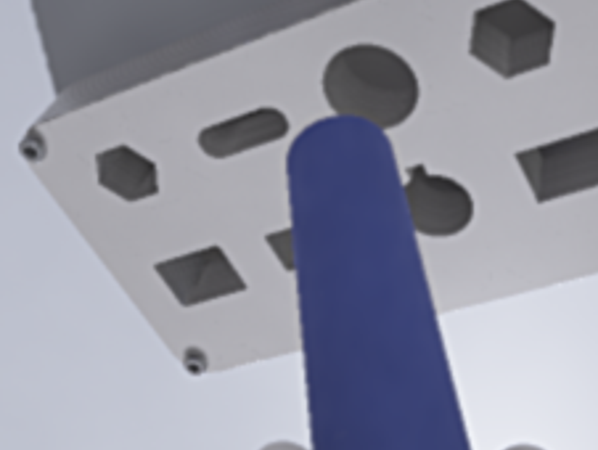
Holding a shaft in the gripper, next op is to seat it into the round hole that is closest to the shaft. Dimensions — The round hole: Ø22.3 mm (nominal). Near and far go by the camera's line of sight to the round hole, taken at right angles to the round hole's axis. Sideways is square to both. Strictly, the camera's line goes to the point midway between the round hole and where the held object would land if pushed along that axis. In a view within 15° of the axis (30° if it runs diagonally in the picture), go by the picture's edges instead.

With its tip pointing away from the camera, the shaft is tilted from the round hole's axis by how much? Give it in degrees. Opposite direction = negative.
8

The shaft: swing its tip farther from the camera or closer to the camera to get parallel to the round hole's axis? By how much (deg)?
Closer, 8°

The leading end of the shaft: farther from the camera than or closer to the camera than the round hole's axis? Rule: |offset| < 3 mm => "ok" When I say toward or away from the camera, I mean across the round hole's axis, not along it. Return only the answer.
ok
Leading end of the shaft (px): (340, 162)
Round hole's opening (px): (370, 88)
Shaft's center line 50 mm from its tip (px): (369, 328)
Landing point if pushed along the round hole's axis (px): (369, 88)
